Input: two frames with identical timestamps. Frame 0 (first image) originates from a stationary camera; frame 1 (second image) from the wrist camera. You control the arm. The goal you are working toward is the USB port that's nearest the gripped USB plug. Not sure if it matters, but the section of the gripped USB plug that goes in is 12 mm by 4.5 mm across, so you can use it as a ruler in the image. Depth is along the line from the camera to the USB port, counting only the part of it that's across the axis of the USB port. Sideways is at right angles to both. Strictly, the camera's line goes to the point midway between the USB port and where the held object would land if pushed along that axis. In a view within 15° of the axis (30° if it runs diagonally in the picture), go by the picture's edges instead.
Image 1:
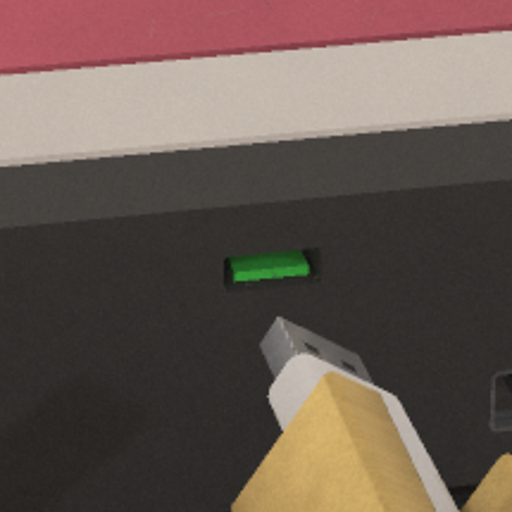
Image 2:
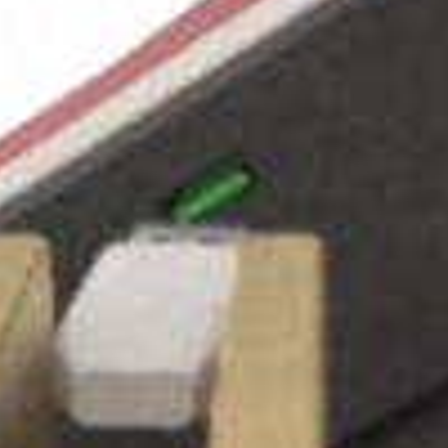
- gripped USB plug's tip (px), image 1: (309, 350)
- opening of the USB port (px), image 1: (272, 270)
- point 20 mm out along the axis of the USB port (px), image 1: (309, 352)
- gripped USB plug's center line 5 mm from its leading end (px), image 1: (319, 370)
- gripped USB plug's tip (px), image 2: (192, 246)
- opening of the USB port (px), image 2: (206, 193)
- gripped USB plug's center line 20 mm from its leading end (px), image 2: (169, 305)
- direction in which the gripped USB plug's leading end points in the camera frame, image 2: [0.04, -0.28, 0.96]
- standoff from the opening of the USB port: 19.5 mm
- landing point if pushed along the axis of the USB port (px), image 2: (206, 193)
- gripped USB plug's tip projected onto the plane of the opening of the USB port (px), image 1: (272, 270)

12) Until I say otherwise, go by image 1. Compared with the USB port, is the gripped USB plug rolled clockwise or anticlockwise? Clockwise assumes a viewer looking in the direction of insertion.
clockwise

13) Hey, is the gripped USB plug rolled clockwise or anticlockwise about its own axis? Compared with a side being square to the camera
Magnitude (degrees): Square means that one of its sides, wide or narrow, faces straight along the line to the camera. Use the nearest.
34 degrees anticlockwise
